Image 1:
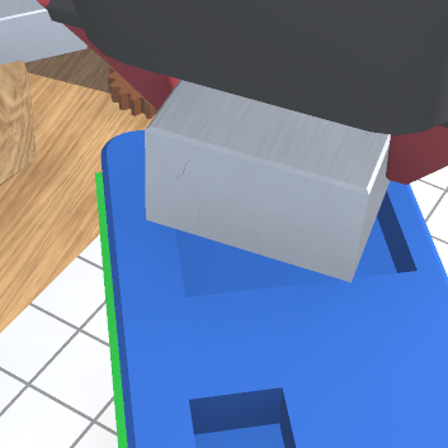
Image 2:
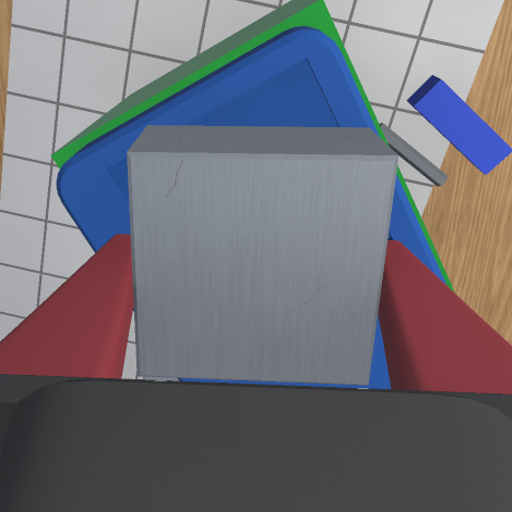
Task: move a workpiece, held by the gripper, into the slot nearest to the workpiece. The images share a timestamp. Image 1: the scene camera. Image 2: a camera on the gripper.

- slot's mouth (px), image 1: [281, 201]
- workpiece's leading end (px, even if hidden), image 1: [280, 184]
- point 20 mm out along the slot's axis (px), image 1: [284, 149]
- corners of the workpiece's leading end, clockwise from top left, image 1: [223, 102], [398, 151], [348, 281], [150, 220]
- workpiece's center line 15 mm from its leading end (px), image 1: [285, 144]
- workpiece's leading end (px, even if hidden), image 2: [253, 228]
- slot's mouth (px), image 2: [253, 212]
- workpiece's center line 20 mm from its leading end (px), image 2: [254, 256]
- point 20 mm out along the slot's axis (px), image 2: [252, 238]
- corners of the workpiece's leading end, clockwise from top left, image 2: [151, 128], [364, 130], [344, 319], [157, 313]
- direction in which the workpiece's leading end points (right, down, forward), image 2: [0.07, -0.39, 0.92]
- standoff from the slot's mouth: 8.4 mm
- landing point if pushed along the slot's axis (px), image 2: [253, 218]
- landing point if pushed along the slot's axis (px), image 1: [279, 205]
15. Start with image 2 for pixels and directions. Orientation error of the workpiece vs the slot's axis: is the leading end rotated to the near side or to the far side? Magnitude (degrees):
far side, 1°
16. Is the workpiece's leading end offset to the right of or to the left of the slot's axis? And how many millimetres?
0.0 mm
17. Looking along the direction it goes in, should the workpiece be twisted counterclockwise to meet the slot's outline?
Yes.
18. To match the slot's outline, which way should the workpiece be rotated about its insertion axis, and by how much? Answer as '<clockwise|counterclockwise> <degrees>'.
counterclockwise 29
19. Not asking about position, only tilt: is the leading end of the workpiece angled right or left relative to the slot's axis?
left
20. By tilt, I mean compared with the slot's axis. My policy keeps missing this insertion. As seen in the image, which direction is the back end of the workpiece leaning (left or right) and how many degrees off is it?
Right, 2 degrees
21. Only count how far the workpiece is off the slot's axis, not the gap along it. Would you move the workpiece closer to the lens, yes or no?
Yes
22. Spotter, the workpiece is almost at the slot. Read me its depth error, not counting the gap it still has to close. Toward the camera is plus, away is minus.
-1.7 mm
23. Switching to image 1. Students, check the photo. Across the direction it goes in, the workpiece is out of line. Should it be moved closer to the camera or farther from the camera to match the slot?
Farther
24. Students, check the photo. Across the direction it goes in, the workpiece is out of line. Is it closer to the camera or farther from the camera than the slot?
Closer
